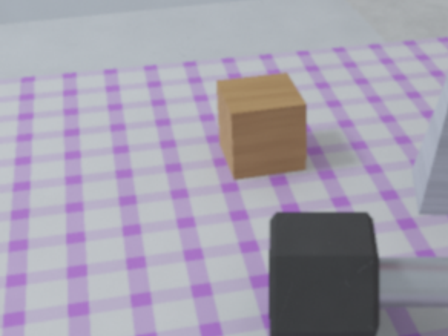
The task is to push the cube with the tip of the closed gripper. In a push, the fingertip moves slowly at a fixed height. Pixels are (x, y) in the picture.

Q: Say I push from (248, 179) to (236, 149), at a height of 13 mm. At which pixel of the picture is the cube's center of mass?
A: (261, 125)

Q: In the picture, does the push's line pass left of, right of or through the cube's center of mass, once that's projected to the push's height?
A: Left of it

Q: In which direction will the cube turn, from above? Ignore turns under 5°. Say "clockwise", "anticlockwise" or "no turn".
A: clockwise
